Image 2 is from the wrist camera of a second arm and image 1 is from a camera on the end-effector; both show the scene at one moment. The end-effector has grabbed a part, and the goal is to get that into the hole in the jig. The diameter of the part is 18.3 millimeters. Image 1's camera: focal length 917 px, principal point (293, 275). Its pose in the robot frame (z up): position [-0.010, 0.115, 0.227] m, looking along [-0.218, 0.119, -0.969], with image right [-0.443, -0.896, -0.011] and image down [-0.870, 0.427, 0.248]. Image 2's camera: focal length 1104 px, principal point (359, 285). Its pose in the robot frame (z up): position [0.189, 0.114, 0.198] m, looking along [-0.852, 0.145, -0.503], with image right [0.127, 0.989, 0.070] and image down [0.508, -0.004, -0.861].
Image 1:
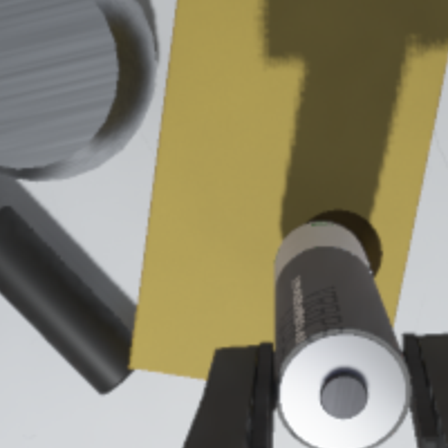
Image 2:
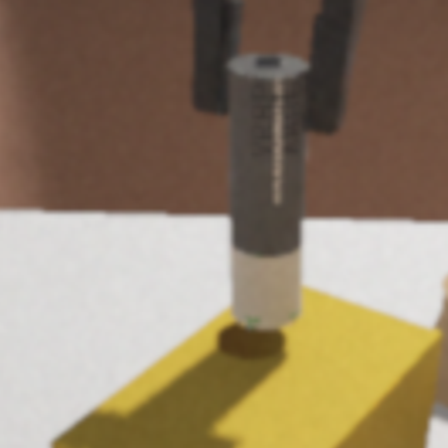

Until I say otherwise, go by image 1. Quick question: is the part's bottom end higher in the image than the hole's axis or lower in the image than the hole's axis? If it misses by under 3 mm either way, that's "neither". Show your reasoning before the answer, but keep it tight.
Leading end at (320, 266), hole at (337, 254)
Gap along the axis ≈ 9.2 mm
Pushed straight in, it lands at (319, 255)
Its miss has a component of 1.8 px down in the image
Scale that way ≈ 4.65 px/mm
Offset = 1.8 / 4.65 = 0.4 mm
Final answer: neither
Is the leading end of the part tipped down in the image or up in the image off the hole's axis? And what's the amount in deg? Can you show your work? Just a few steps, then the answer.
Leading end at (320, 266)
50 mm back along its center line: (336, 354)
If it were straight, that would be at (326, 347)
The difference has a component of 6.7 px down in the image
At about 6.45 px/mm, that's 6.7 / 6.45 = 1.0 mm
Its tail end leans asin(1.0 / 50) = 1° that way, so its leading end points up in the image
Final answer: 1° up
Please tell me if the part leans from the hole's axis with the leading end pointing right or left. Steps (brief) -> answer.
Leading end at (320, 266)
50 mm back along its center line: (336, 354)
If it were straight, that would be at (326, 347)
The difference has a component of 9.9 px right
At about 6.8 px/mm, that's 9.9 / 6.8 = 1.5 mm
Its tail end leans asin(1.5 / 50) = 2° that way, so its leading end points left
Final answer: Left
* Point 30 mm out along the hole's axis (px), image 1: (343, 292)
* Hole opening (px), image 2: (251, 339)
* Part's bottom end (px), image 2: (266, 311)
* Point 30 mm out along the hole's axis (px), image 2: (253, 237)
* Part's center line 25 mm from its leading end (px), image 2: (267, 223)
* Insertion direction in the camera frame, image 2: [-0.07, 0.86, 0.50]
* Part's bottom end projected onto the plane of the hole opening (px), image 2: (265, 342)
